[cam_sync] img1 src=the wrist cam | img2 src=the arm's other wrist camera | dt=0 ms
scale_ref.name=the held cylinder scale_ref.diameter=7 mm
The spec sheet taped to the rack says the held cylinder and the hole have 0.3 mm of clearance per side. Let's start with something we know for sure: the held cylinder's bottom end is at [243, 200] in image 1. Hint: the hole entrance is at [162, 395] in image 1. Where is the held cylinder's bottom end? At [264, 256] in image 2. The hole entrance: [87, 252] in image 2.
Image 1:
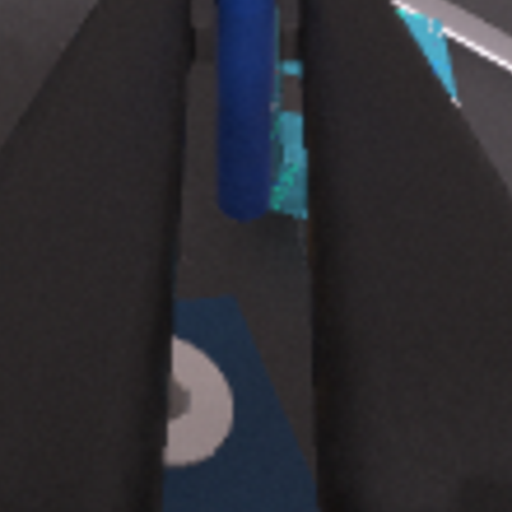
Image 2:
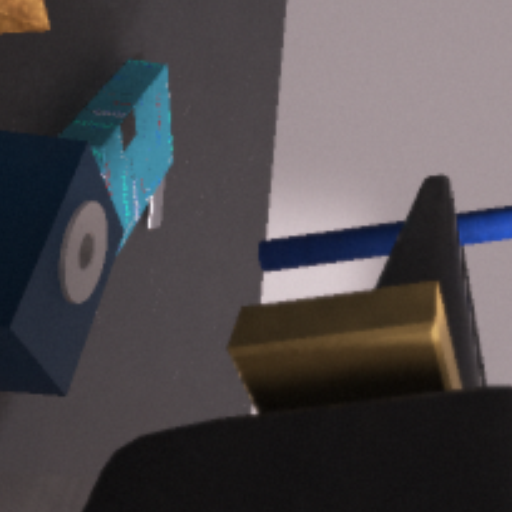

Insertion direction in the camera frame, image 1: [-0.34, 0.80, 0.50]
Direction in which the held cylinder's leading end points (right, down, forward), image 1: [-0.02, 0.83, 0.55]
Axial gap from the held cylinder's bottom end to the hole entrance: 34.5 mm

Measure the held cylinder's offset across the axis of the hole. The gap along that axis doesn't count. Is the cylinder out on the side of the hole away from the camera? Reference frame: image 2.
Yes

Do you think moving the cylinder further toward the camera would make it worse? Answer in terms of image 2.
No
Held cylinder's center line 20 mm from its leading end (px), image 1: [245, 83]
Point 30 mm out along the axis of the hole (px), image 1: [232, 252]
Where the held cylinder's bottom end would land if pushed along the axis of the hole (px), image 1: [164, 366]

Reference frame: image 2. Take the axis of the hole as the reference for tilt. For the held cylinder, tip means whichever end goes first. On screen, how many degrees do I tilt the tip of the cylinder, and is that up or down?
14°, up
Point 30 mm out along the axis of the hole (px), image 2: [237, 268]
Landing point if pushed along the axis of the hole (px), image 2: [97, 237]

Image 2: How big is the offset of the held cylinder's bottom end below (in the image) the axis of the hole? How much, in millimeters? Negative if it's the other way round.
-3.2

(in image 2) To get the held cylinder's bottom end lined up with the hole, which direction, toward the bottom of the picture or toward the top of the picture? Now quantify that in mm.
3.2 mm down

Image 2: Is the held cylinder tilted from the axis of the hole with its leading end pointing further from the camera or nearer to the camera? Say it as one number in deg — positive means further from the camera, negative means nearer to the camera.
13

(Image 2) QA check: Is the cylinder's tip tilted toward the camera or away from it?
The tip is tilted 13° away from the camera.

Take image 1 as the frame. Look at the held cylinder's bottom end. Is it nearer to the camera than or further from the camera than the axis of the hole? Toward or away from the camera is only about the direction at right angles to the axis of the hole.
Further
